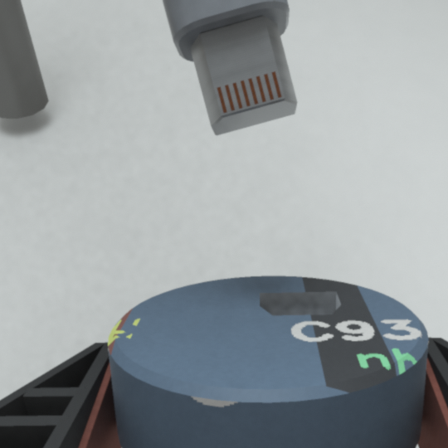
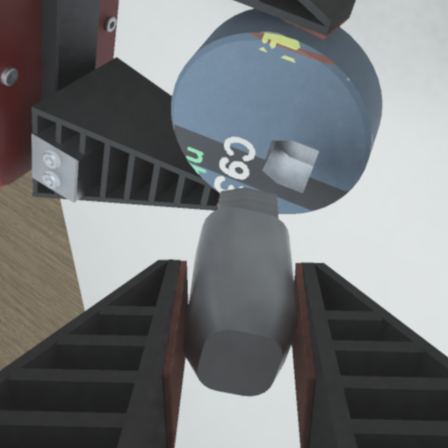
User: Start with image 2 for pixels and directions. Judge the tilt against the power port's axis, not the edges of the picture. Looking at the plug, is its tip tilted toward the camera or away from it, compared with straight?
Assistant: away
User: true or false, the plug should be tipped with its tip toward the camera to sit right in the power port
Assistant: true
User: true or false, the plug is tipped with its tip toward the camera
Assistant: false
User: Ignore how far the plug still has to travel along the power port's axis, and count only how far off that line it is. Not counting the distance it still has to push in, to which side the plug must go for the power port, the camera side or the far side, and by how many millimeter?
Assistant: To the far side, 6 mm.
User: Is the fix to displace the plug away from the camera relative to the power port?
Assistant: Yes
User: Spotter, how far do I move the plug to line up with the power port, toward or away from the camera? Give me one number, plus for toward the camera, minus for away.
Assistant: -6 mm
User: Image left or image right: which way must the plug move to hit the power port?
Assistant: Image right
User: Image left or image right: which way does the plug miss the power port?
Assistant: Image left
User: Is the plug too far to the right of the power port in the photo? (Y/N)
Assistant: N
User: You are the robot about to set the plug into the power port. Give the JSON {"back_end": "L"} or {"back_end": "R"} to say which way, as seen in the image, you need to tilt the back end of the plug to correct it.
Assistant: {"back_end": "L"}
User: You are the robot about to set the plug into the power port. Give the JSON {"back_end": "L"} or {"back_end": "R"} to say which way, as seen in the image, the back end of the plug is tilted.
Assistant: {"back_end": "R"}
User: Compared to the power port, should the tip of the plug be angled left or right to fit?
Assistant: Right.
